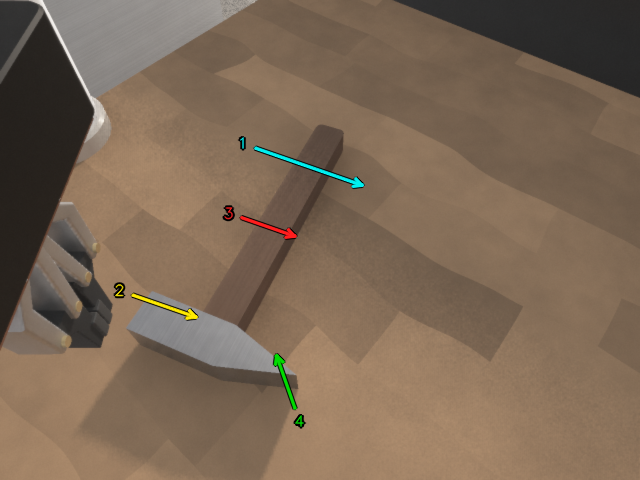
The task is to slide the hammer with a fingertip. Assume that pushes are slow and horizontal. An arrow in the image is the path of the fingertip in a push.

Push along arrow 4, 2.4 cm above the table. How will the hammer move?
It slides, and turns counterclockwise by about 20° (seen from above).
